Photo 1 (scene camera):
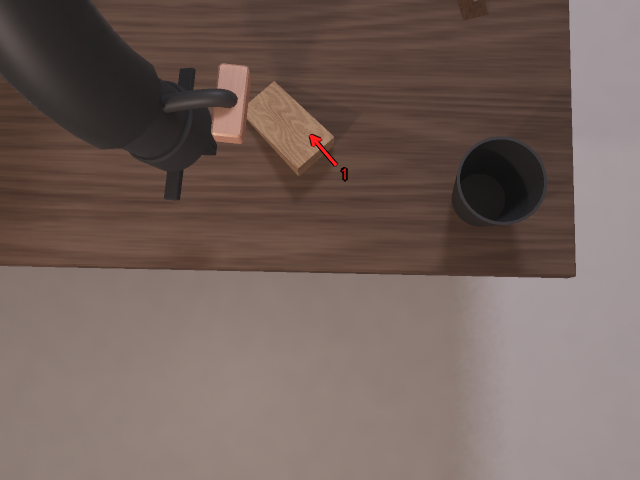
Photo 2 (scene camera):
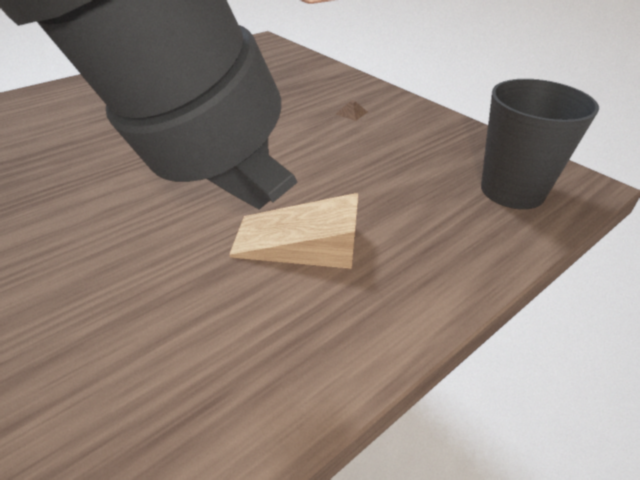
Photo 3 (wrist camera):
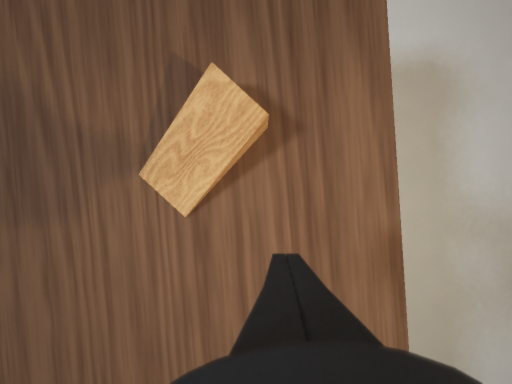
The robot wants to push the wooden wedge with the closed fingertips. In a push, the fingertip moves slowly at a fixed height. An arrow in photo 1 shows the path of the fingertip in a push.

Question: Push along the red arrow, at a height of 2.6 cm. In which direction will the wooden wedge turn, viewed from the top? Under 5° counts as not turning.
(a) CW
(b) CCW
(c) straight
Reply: b

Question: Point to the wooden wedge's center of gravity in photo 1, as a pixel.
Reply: (294, 134)
